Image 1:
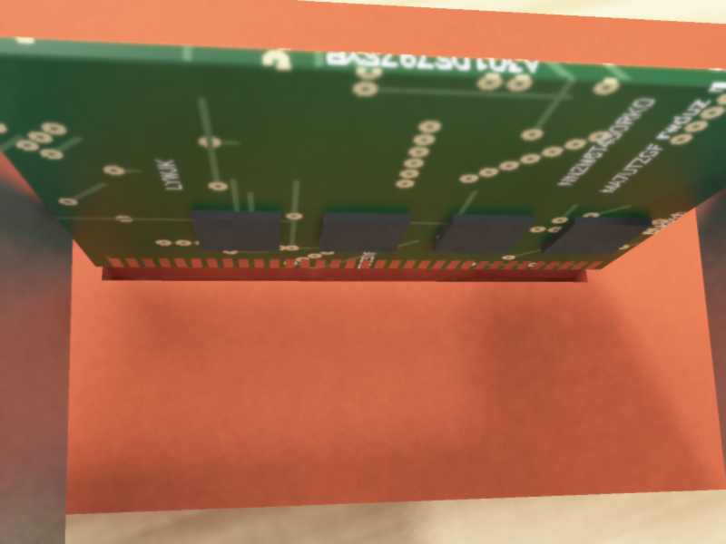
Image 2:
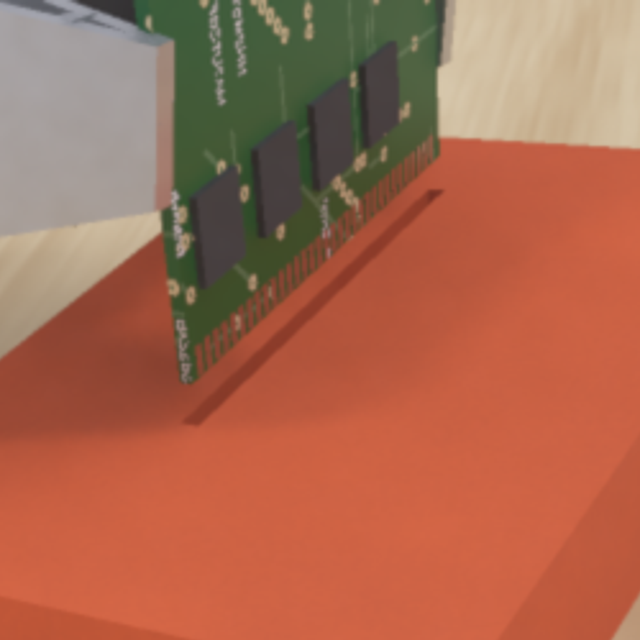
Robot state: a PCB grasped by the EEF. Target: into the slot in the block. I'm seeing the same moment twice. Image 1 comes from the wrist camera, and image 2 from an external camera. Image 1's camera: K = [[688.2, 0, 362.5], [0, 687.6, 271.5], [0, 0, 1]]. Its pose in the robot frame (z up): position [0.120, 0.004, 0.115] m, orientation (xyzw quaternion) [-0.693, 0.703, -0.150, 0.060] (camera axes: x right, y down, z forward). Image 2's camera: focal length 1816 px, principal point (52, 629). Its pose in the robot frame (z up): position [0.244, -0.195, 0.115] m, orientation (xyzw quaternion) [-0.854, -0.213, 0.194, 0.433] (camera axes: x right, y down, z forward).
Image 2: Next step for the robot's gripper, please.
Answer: It's lined up and straight, so push it straight in.
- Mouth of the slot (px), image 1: (355, 273)
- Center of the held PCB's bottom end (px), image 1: (359, 263)
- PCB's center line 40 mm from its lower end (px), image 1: (417, 113)
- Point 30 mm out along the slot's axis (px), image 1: (388, 187)
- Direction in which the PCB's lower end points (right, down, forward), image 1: [-0.12, 0.29, 0.95]
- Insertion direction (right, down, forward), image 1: [-0.12, 0.29, 0.95]
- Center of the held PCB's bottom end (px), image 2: (323, 259)
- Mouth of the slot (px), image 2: (325, 295)
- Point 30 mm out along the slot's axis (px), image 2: (309, 52)
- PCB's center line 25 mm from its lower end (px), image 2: (309, 55)
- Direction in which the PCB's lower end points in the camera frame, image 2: [0.15, 0.82, 0.55]
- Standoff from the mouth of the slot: 4.8 mm
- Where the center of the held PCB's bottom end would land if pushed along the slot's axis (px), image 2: (325, 295)
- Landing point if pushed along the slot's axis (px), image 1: (355, 273)

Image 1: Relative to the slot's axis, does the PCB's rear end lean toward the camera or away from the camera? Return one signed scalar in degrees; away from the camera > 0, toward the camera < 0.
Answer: 0.0
